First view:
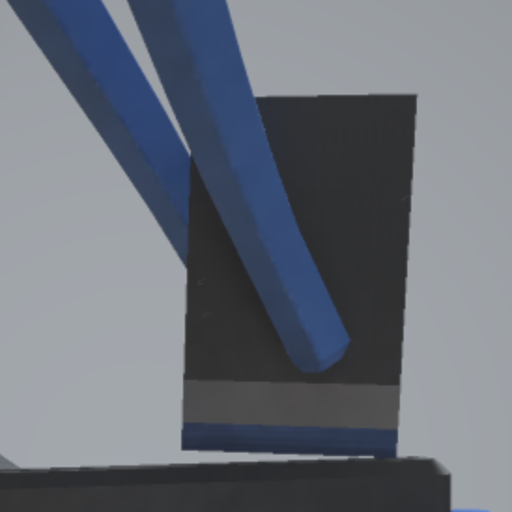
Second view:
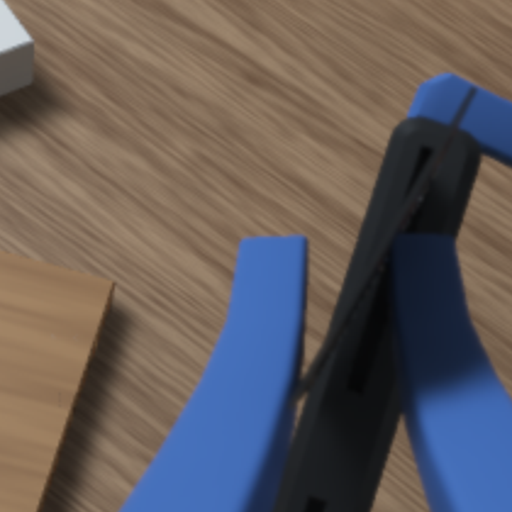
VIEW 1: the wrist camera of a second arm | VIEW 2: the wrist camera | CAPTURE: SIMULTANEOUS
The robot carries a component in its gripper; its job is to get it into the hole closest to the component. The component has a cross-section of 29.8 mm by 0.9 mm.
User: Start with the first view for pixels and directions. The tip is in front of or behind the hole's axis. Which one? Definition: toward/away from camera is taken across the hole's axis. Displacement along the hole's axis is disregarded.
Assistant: behind

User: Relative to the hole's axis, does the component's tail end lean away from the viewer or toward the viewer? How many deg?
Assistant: toward, 1°

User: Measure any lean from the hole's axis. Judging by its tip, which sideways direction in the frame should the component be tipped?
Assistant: Right

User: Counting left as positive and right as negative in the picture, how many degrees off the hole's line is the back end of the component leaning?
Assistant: -3°

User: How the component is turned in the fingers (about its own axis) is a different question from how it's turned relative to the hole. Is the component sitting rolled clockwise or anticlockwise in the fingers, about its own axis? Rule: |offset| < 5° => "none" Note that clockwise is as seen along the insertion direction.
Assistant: clockwise

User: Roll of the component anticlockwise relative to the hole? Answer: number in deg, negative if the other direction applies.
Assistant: -12
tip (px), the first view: [287, 454]
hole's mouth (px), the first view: [303, 461]
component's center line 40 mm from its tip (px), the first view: [299, 160]
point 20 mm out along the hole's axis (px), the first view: [301, 315]
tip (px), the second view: [371, 278]
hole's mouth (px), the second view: [392, 269]
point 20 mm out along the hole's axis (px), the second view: [390, 264]
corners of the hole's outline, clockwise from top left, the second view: [422, 147], [438, 152], [361, 394], [345, 388]
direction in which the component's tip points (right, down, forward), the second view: [-0.01, 0.14, 0.99]
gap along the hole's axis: 1.0 mm
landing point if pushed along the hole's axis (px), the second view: [371, 278]
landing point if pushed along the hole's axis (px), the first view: [287, 460]

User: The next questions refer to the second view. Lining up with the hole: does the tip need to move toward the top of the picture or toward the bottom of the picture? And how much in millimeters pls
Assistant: up, 1.1 mm

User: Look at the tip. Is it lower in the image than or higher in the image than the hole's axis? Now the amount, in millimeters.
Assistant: lower, 1.1 mm

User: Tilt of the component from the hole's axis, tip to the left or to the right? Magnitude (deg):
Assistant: left, 3°

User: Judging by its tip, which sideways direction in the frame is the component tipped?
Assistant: Left
